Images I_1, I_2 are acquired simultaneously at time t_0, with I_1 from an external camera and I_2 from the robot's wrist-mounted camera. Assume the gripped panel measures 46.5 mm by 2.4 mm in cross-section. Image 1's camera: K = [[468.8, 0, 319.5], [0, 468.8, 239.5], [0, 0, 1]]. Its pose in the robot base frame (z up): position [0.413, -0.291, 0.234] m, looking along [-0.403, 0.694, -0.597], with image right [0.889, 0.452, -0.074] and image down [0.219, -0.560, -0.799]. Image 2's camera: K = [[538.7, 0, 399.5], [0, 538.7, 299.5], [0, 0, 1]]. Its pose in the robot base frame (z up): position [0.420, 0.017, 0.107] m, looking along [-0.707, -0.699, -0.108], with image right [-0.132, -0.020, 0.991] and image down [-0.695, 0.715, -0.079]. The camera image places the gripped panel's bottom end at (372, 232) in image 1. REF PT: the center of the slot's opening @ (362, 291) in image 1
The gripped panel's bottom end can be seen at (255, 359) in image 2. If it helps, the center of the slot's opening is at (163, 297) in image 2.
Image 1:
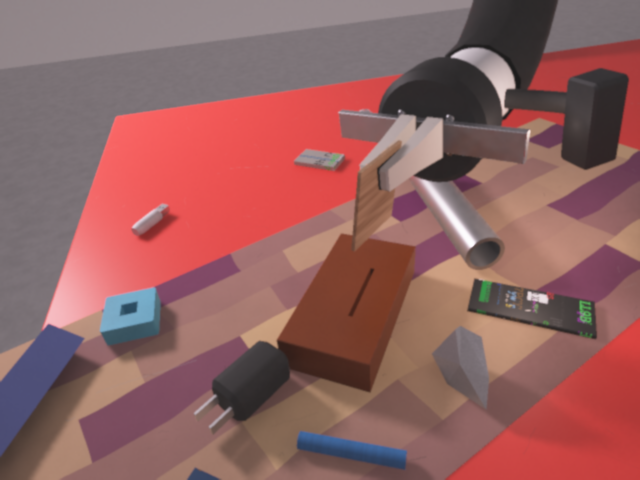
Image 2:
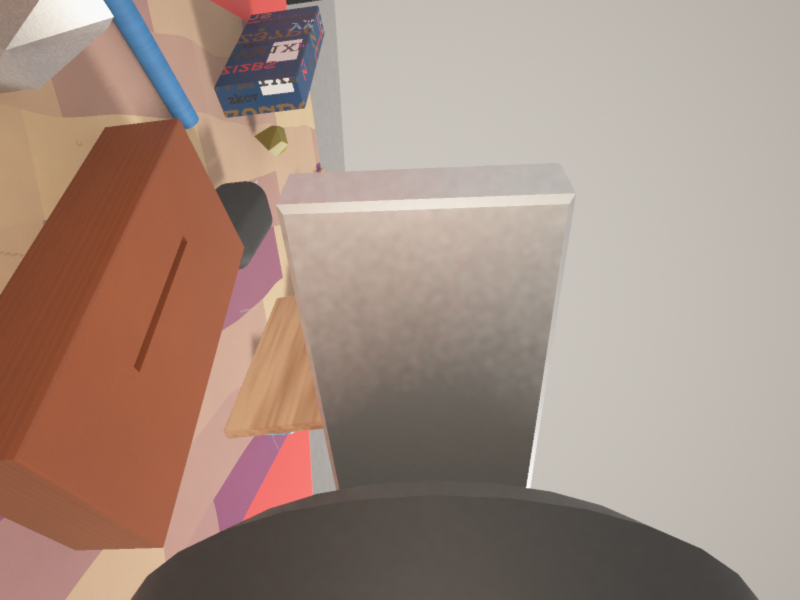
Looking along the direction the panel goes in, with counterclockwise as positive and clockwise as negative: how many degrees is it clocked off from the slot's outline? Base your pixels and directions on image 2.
-14°
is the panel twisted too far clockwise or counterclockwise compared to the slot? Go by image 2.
clockwise
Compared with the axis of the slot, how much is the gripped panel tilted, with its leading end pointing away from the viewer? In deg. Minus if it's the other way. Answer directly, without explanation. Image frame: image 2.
5
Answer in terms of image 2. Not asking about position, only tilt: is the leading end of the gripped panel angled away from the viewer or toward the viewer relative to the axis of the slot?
away
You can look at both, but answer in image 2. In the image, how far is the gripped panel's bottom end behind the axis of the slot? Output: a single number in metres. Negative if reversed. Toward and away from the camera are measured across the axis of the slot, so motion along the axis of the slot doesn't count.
-0.014
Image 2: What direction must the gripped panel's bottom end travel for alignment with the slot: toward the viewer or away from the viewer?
away
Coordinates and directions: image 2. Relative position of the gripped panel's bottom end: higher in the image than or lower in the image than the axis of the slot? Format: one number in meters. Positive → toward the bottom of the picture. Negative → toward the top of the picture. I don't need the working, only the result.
0.018
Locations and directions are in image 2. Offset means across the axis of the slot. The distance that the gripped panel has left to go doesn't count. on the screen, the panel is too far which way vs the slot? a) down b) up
a
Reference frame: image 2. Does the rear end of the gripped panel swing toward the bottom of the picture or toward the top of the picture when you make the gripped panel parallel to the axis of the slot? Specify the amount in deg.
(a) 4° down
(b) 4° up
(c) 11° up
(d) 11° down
a
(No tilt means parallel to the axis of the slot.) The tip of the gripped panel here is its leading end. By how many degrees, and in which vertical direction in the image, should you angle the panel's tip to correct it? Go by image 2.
4° up
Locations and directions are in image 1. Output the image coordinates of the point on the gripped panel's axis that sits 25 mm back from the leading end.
(375, 200)
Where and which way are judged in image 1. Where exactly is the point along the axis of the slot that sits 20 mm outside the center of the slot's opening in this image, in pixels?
(361, 267)
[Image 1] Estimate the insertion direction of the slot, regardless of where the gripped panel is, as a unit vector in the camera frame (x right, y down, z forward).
[0.07, 0.80, 0.60]
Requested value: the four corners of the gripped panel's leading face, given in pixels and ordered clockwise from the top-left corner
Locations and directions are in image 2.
(276, 298), (279, 304), (227, 438), (222, 431)
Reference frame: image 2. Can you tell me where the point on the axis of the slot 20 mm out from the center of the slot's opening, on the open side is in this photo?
(232, 292)
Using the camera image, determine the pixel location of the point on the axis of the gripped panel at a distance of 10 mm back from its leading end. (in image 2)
(293, 353)
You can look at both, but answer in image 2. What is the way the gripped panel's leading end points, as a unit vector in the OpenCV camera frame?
[-0.97, 0.14, 0.18]
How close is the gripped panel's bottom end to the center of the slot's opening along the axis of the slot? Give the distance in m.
0.031 m
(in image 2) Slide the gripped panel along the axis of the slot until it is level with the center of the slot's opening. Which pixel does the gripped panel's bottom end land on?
(137, 367)
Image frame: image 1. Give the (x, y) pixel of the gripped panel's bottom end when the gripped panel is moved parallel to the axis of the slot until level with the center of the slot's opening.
(372, 269)
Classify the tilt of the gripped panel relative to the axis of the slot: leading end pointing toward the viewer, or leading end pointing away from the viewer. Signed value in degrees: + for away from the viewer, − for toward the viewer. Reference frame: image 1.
2
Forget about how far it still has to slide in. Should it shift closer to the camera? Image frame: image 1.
Yes
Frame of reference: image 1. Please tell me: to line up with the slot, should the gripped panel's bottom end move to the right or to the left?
left
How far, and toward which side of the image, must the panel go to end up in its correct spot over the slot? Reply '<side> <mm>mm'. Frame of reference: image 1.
left 7mm
